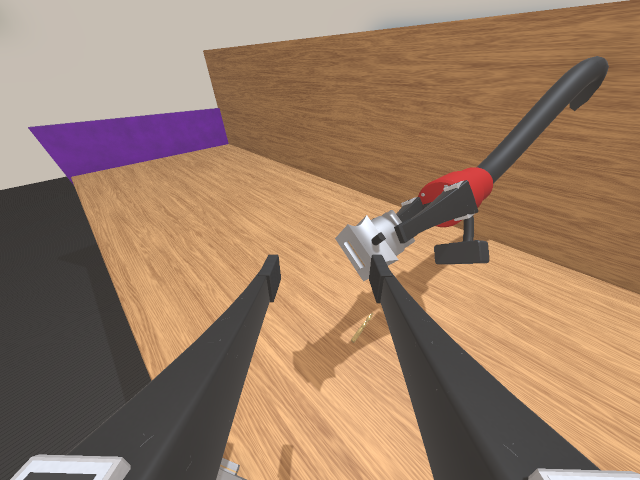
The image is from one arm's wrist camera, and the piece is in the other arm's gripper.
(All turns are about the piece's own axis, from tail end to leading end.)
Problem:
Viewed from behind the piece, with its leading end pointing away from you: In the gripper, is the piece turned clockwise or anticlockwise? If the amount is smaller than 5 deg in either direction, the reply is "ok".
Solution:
Clockwise

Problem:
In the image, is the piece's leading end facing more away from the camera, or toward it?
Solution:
Toward

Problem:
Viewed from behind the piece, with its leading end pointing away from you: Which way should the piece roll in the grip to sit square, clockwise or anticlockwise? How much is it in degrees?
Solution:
19 deg anticlockwise
